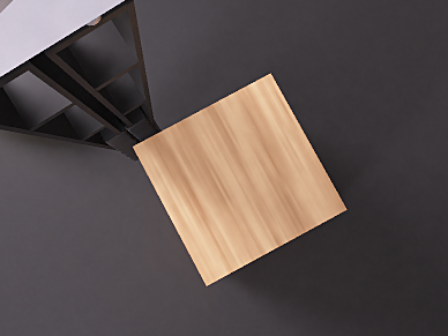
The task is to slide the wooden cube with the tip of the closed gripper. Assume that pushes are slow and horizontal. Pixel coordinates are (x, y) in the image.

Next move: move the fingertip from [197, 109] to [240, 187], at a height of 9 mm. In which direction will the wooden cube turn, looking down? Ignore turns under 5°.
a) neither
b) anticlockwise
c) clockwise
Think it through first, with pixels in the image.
In the image, it goes mostly down.
The center of mass is at [242, 188]. Projected to the push's height, it's at [243, 193].
The push's line passes through the center of mass.
Pushing down, through the center of mass, slides it with almost no turn.
Answer: a
